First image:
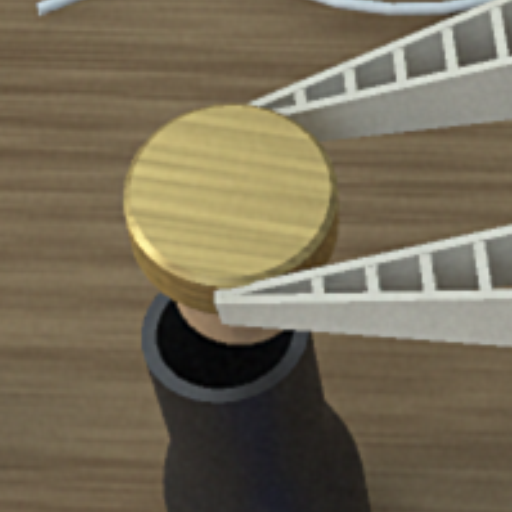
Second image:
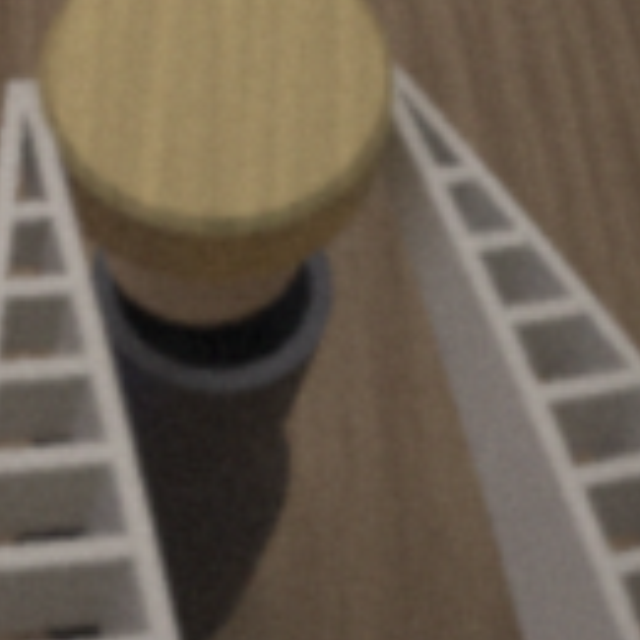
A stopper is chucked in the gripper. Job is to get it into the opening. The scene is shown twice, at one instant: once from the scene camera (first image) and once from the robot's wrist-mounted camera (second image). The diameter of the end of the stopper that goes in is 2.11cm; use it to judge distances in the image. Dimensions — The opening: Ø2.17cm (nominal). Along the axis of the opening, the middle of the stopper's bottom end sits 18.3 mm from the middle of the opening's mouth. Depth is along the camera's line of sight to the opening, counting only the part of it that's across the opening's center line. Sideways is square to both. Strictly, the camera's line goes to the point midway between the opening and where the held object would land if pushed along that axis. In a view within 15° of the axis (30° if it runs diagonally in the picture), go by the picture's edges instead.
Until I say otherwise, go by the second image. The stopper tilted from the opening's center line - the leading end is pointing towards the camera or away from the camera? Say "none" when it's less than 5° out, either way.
away
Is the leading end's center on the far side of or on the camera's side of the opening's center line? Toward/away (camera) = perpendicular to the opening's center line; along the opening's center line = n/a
camera's side
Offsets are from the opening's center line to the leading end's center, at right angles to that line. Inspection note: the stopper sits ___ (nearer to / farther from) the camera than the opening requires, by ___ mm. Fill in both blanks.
Nearer to, 6.2 mm
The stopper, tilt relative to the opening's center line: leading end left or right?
right
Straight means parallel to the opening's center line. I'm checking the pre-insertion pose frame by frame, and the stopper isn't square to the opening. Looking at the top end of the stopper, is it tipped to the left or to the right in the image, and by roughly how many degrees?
To the left, about 4°
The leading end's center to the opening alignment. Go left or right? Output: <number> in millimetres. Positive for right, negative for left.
2.2
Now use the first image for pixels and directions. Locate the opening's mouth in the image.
[225, 330]
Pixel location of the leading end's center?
[241, 285]
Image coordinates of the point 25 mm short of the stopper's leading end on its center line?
[231, 199]
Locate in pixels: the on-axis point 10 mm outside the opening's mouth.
[215, 294]
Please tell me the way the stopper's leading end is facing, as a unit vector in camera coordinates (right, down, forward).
[-0.06, 0.45, 0.89]
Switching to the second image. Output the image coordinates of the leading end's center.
[203, 228]
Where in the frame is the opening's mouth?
[213, 281]
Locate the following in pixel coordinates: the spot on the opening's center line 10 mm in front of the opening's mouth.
[226, 229]
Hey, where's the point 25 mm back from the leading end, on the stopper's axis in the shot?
[215, 84]
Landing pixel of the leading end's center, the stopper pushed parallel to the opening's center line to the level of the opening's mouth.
[180, 325]
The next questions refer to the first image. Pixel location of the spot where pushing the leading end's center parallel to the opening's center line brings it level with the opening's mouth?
[257, 351]
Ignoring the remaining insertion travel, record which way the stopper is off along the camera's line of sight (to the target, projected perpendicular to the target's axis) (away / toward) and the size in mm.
Toward, 5.2 mm
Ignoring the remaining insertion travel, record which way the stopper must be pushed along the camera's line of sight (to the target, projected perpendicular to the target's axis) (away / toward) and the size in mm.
Away, 5.2 mm
